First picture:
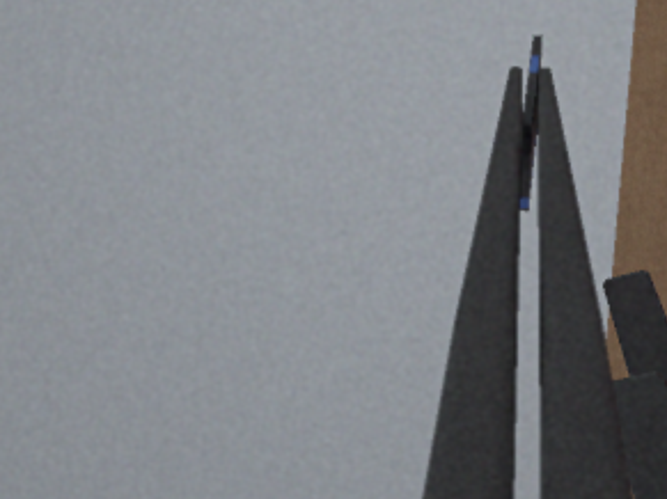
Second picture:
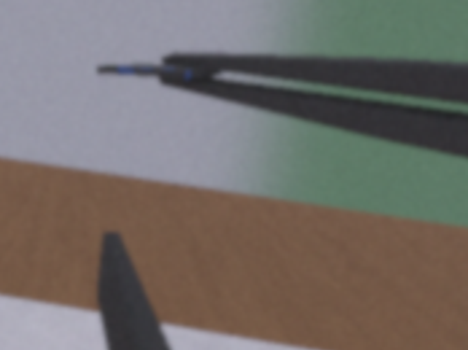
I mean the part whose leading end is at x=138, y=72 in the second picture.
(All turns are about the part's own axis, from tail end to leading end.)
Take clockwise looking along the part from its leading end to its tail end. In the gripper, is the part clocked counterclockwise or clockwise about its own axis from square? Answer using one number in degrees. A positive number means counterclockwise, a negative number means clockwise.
5
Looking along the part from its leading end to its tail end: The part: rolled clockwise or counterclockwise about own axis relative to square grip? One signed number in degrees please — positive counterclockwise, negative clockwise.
5
